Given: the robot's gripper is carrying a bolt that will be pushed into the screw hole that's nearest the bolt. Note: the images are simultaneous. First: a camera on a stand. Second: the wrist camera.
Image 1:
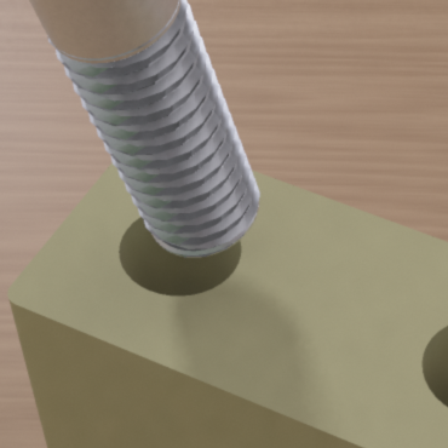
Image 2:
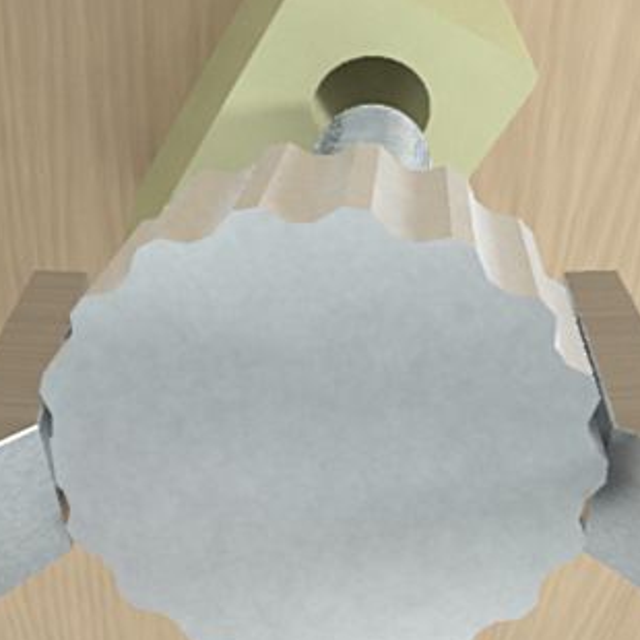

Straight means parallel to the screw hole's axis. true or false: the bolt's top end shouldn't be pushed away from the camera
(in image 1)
false
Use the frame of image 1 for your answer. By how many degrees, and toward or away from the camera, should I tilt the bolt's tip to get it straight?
5 degrees, toward the camera.
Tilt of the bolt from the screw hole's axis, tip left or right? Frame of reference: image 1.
right
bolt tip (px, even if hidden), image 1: (204, 212)
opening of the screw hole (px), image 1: (180, 249)
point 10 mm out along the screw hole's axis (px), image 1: (177, 208)
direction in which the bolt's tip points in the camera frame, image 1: [0.20, 0.45, 0.87]
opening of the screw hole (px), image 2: (371, 109)
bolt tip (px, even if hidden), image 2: (372, 157)
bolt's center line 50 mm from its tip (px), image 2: (352, 269)
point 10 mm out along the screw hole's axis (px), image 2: (373, 137)
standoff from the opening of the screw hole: 9.1 mm
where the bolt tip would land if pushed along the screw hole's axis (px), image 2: (370, 132)
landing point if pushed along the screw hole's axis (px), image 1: (207, 249)
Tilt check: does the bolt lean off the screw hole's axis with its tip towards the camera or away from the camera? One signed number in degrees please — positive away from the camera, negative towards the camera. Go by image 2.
14
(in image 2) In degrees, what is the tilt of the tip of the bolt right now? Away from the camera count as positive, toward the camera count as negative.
+14°
